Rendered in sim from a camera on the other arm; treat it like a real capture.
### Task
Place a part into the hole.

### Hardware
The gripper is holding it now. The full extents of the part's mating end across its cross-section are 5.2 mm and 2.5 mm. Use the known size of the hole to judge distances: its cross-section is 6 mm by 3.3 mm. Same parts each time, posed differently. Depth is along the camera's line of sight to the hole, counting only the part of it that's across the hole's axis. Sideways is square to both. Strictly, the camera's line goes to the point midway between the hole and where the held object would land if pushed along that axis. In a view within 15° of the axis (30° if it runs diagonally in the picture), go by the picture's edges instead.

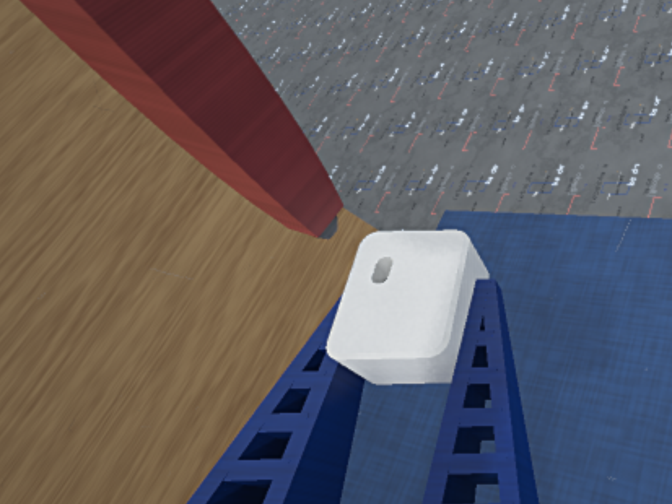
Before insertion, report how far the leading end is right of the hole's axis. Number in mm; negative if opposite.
-1.9
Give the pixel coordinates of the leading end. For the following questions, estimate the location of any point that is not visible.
(331, 232)

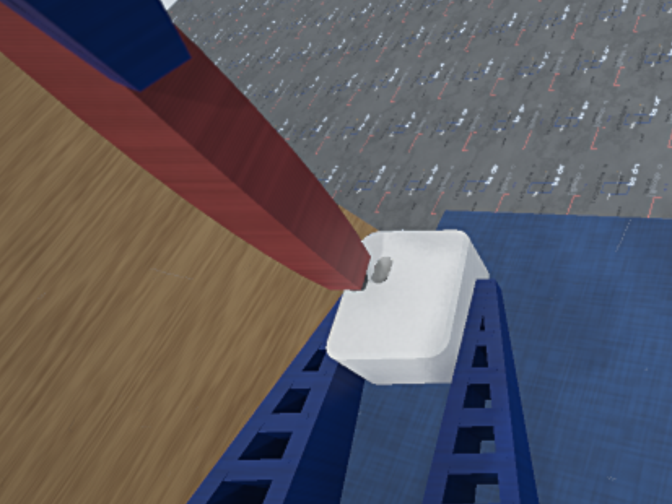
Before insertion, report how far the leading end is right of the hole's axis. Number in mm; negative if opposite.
-4.1
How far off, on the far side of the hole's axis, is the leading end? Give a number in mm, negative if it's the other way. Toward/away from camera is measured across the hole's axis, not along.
-0.2
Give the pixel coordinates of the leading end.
(363, 284)

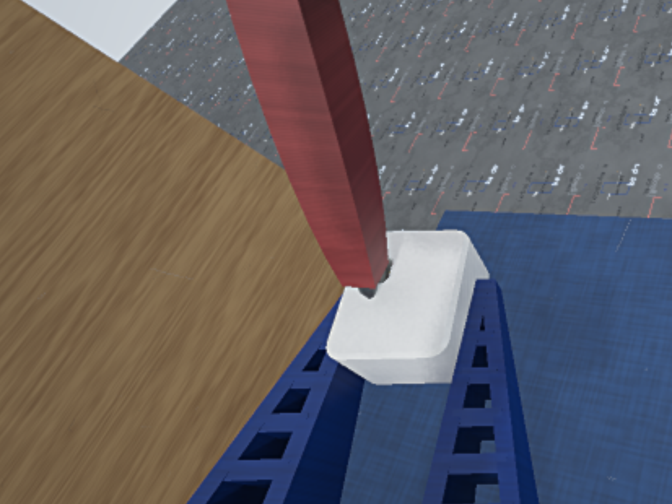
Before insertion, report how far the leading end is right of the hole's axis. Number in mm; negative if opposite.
-4.2
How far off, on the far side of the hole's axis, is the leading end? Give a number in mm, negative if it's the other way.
-3.9
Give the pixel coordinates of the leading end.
(371, 293)

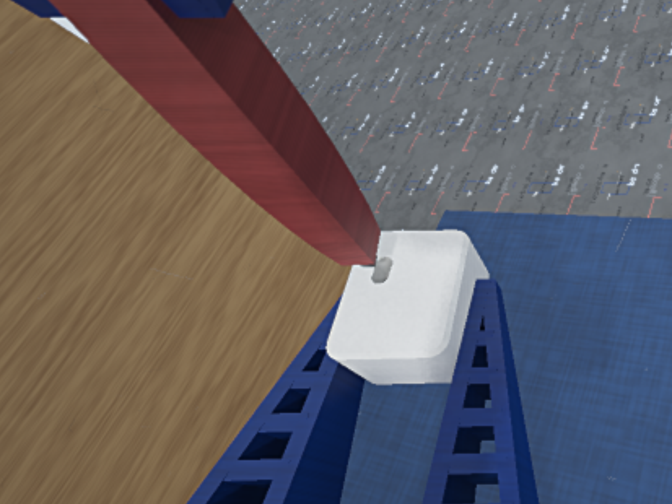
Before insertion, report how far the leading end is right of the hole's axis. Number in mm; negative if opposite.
-0.1
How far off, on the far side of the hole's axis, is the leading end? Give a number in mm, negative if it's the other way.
-0.1
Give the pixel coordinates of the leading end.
(372, 261)

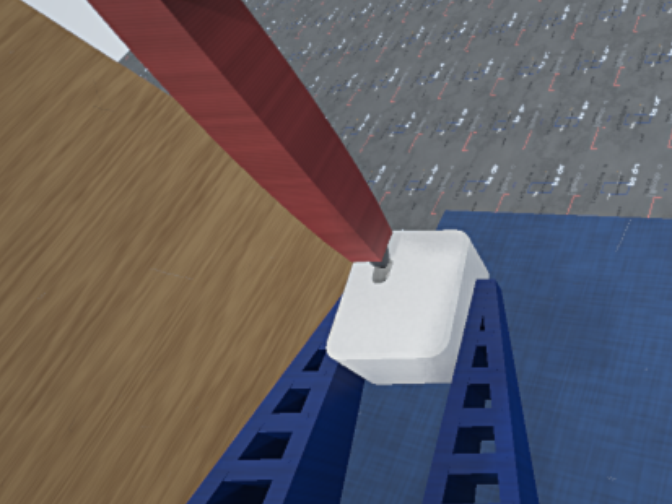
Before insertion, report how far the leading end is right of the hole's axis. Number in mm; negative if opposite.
+1.3
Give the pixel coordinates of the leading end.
(385, 262)

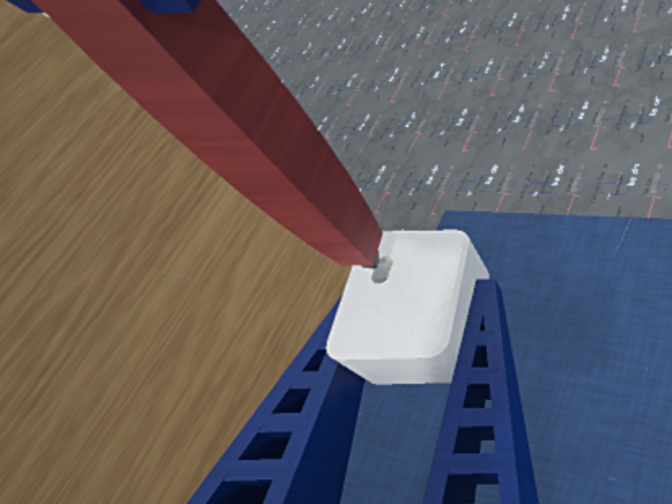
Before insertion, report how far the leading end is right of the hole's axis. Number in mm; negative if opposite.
0.0
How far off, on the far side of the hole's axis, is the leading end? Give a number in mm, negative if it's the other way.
0.0
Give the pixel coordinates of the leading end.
(375, 262)

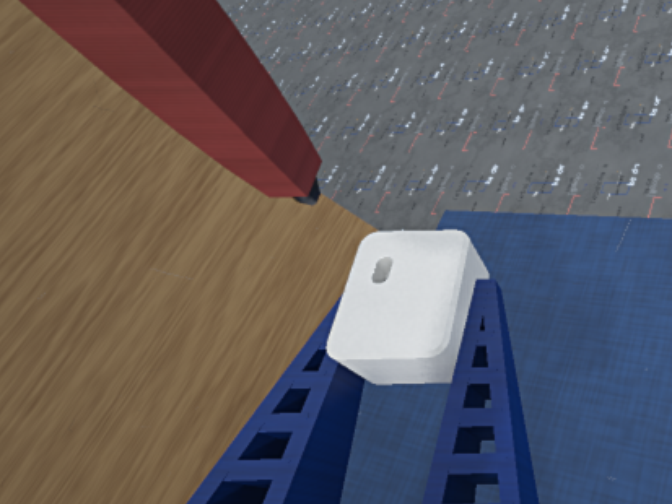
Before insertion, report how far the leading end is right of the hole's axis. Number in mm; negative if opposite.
-0.1
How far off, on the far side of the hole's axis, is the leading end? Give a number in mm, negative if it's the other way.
-0.1
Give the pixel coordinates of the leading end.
(314, 198)

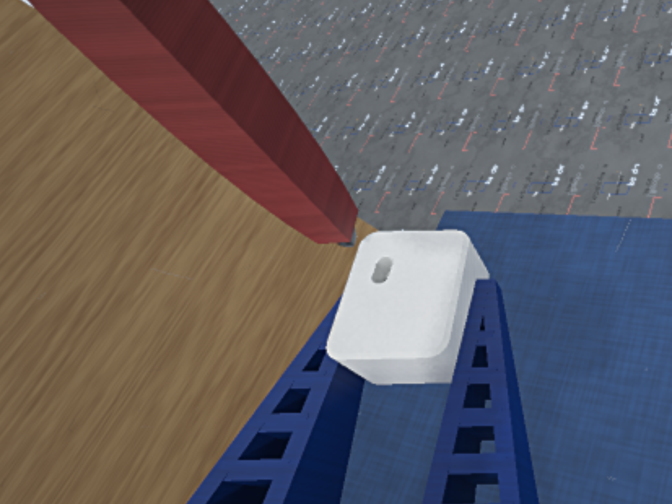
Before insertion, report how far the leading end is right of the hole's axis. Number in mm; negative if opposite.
-0.4
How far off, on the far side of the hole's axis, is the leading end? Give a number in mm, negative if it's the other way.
+4.0
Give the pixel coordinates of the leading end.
(352, 241)
